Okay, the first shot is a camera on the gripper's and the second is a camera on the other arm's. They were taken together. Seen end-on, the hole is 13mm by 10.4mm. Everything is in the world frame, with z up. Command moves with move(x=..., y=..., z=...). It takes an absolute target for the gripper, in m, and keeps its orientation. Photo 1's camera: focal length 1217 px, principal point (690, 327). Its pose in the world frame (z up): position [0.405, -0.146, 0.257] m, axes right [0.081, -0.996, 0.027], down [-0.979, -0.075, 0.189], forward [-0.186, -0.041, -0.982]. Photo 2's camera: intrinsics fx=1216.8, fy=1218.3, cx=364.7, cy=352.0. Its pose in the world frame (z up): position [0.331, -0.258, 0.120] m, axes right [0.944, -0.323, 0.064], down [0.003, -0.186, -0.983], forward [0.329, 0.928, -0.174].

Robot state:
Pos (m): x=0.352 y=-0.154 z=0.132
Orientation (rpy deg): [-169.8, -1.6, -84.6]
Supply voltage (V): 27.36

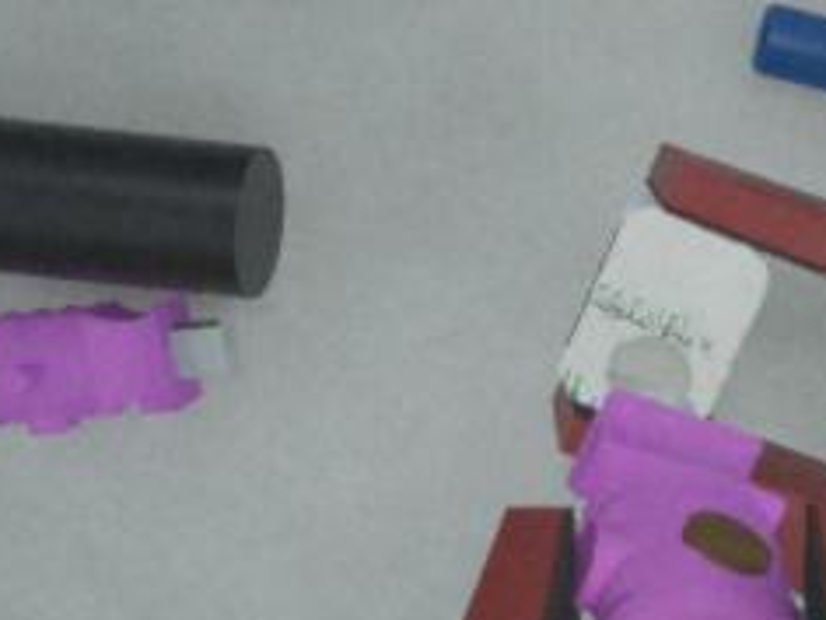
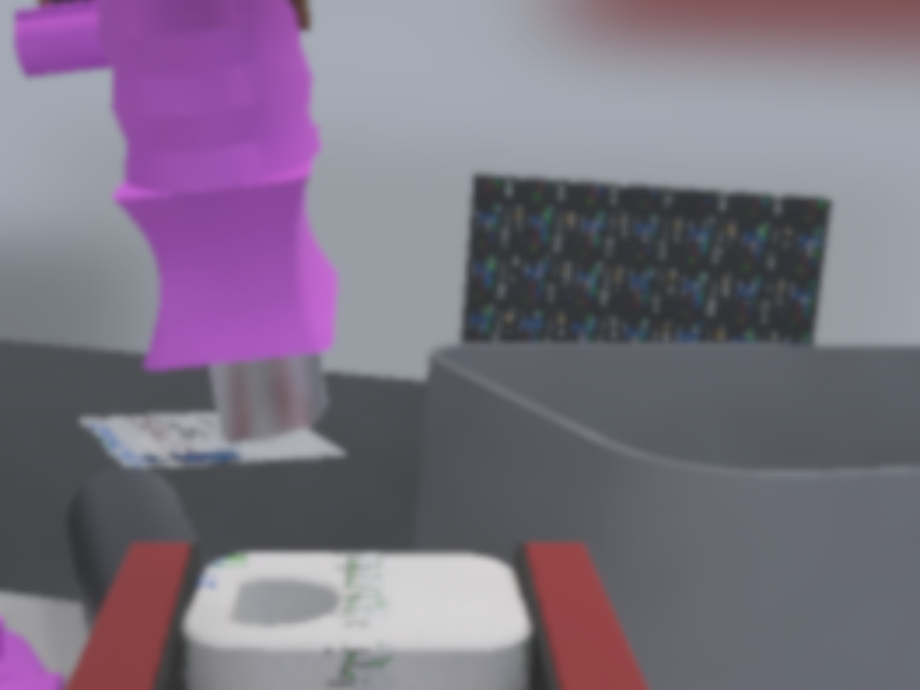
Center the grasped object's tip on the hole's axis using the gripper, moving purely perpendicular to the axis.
move(x=0.353, y=-0.152, z=0.132)
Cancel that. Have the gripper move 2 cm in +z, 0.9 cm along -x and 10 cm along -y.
move(x=0.343, y=-0.254, z=0.152)
